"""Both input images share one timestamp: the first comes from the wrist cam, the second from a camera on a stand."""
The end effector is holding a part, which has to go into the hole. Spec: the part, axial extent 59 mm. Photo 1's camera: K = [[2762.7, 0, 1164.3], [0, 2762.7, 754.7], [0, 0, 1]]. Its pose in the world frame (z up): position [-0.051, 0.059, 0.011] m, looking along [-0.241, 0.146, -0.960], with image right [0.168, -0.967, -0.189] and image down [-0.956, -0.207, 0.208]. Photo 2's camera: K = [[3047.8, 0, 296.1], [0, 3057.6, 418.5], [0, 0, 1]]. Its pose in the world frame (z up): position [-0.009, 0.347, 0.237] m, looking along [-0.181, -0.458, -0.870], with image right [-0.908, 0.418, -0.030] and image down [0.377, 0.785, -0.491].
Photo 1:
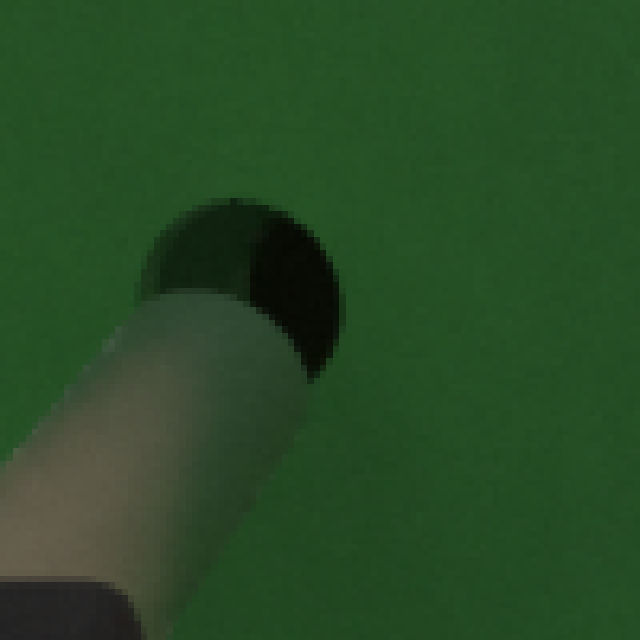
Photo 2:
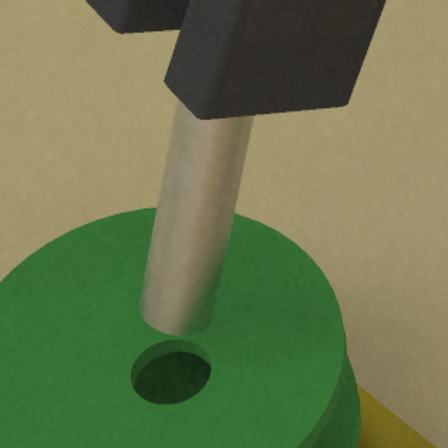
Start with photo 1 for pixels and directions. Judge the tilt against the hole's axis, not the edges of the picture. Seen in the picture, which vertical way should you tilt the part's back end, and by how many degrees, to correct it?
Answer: Up, 22°
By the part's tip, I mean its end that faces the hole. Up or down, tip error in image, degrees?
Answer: Up 22°
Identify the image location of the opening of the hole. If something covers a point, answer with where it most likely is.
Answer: (240, 304)
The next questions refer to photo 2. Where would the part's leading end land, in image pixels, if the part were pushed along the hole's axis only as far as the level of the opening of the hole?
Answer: (187, 352)
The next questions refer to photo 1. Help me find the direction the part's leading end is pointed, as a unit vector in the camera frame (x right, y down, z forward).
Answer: [0.03, -0.54, 0.84]
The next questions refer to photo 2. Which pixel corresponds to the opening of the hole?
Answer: (170, 371)
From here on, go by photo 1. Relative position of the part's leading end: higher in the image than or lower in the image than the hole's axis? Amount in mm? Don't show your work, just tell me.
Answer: Lower, 3.9 mm
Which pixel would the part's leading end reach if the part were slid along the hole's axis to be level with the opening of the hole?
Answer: (269, 371)
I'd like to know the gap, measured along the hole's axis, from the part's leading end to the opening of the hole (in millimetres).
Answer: 9.2 mm
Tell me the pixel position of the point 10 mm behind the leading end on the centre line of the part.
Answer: (148, 466)
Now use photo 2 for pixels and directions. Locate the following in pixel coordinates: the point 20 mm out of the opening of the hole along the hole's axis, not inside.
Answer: (144, 282)
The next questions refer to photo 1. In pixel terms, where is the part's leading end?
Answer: (211, 381)
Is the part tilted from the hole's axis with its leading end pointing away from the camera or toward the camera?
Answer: Toward
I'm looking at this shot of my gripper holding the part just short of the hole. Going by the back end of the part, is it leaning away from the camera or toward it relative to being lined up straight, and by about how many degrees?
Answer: Away from the camera, 3°
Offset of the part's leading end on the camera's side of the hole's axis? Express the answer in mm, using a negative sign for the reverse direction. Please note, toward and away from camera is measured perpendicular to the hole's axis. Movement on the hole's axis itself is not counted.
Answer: 0.9
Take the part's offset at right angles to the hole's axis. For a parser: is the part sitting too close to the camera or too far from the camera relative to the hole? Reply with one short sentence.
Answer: It is too close to the camera.
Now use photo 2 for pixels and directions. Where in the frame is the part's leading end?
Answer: (176, 311)
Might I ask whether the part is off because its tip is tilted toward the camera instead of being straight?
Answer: Yes
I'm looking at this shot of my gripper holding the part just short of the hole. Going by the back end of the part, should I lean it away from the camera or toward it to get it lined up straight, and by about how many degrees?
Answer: Toward the camera, 7°
